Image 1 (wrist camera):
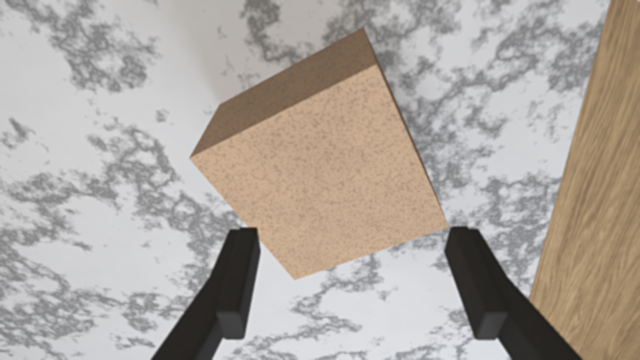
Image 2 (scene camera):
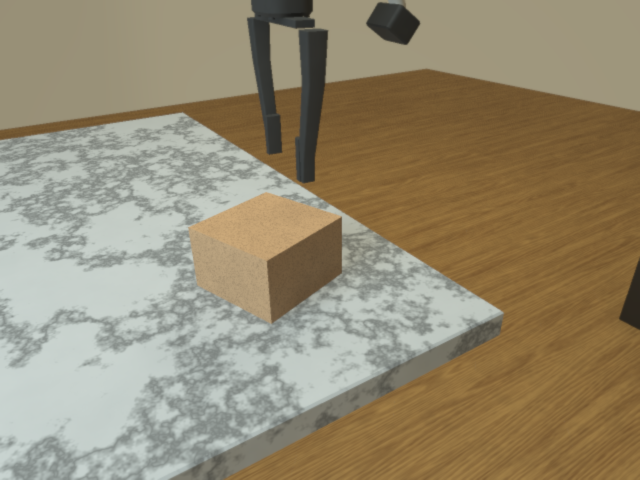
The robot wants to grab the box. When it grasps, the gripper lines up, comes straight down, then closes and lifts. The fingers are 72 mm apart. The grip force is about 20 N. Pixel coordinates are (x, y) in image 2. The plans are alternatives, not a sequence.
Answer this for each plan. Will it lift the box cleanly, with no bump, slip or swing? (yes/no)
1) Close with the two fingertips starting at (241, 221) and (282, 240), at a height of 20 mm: no
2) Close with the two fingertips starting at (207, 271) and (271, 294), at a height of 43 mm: no
